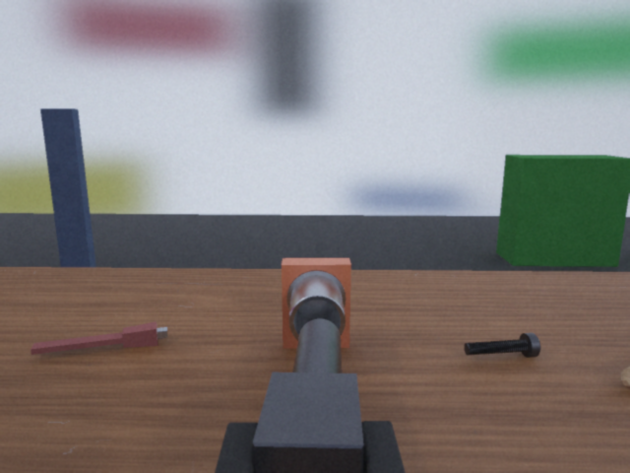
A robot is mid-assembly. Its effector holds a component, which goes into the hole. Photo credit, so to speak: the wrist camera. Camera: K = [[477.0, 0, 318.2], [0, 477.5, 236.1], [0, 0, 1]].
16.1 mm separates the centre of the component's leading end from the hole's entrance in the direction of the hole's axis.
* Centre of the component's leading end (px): (319, 338)
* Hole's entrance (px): (317, 321)
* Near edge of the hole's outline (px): (316, 299)
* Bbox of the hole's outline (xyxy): [294, 300, 340, 343]
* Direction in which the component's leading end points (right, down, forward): [0.03, -0.19, 0.98]
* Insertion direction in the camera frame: [-0.02, -0.24, 0.97]
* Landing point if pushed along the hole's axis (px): (319, 321)
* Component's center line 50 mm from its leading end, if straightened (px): (323, 415)
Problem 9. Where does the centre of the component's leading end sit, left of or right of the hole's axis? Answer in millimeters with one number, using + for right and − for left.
0.8
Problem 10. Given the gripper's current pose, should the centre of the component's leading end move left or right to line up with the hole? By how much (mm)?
Left, 0.8 mm
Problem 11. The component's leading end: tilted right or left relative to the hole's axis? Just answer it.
Right
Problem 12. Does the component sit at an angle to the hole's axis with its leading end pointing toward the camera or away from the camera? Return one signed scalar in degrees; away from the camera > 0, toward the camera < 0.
3.1
